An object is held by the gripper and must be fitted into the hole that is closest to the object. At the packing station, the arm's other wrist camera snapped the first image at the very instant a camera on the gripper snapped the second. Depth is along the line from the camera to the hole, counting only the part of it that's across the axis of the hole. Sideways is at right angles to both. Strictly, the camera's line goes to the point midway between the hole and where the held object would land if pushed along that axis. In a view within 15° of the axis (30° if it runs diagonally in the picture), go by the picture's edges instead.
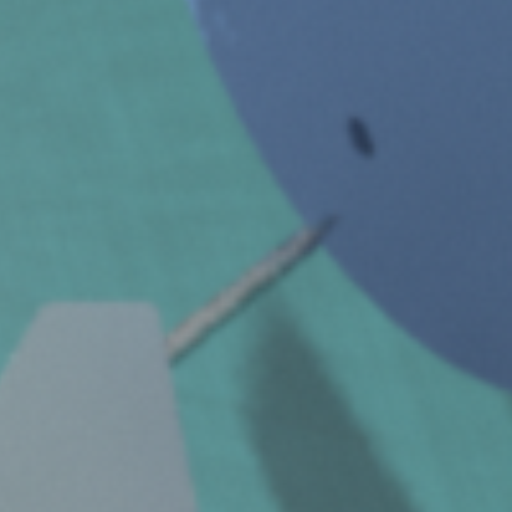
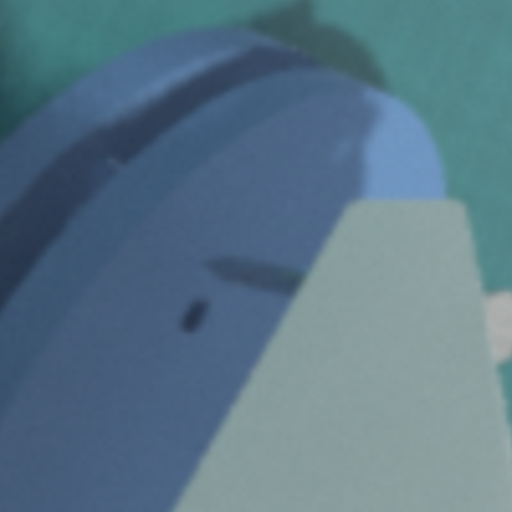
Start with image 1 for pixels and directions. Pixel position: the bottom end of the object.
(338, 214)

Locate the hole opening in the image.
(359, 138)

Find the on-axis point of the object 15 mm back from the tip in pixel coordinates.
(182, 340)

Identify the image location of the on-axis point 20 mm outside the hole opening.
(127, 241)

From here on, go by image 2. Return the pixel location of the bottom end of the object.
(203, 263)

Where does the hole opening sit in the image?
(195, 316)

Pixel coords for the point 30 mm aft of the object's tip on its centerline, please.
(484, 322)

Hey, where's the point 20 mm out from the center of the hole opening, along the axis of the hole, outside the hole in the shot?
(384, 430)

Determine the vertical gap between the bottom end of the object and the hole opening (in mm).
1.6 mm

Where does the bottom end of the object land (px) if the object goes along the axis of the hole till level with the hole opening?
(189, 255)

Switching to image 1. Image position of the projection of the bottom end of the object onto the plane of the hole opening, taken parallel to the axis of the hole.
(355, 207)

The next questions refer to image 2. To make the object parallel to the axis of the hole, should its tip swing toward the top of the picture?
Yes

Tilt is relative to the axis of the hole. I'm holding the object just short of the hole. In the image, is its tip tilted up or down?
Down

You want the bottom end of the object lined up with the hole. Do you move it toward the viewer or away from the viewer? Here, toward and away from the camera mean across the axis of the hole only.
Away

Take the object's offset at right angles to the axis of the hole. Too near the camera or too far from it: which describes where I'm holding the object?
Too near the camera.

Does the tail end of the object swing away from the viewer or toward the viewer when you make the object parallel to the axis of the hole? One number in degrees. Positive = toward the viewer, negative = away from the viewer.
-18

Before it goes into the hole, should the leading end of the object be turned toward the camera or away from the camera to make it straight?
toward

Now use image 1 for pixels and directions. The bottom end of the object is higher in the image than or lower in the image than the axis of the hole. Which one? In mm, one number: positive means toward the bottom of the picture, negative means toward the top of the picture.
4.5

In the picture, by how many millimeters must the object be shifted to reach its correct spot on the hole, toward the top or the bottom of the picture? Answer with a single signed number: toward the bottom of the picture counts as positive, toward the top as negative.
-4.5 mm
